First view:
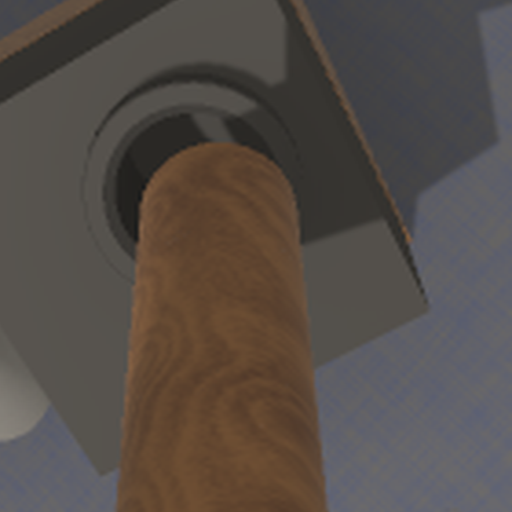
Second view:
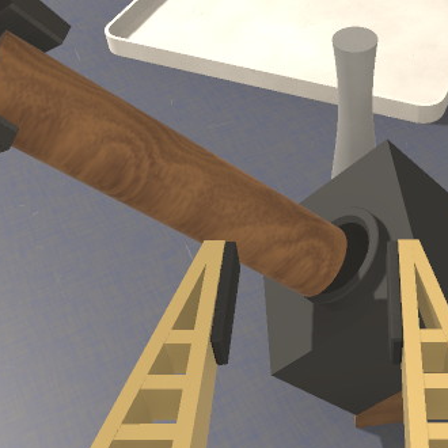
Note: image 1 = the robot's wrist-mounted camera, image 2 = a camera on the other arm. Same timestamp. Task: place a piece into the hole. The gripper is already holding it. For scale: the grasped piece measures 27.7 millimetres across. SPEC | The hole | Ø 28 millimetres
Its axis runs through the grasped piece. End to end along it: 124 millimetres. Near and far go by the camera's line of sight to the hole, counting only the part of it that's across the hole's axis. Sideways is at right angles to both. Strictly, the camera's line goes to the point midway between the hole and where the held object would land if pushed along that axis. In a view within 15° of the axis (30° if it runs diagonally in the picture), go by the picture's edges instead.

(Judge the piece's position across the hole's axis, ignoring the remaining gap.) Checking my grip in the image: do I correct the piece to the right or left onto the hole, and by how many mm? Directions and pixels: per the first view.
Left, 4.6 mm
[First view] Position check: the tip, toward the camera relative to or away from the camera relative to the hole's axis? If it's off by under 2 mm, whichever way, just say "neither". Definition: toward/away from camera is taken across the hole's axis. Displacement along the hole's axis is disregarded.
away
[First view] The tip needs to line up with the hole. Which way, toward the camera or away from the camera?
toward
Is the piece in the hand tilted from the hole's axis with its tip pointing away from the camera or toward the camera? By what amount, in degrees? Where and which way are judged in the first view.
toward, 7 deg
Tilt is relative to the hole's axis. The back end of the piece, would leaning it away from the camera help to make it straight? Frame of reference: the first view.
No
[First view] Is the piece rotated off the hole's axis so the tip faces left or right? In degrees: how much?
0 deg
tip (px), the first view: (218, 218)
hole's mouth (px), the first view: (193, 196)
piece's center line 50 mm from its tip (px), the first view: (220, 364)
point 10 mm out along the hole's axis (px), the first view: (192, 214)
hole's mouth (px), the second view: (335, 253)
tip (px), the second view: (320, 261)
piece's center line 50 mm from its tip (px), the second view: (205, 198)
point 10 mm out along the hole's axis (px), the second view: (317, 241)
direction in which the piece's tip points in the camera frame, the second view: [0.73, 0.43, 0.54]
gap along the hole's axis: 3.4 mm
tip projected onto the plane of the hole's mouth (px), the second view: (327, 265)
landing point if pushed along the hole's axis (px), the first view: (218, 212)
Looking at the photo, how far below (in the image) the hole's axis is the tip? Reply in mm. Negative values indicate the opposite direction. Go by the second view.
5.4
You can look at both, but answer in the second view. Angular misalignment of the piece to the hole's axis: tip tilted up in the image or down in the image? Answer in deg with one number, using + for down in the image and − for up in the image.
-3
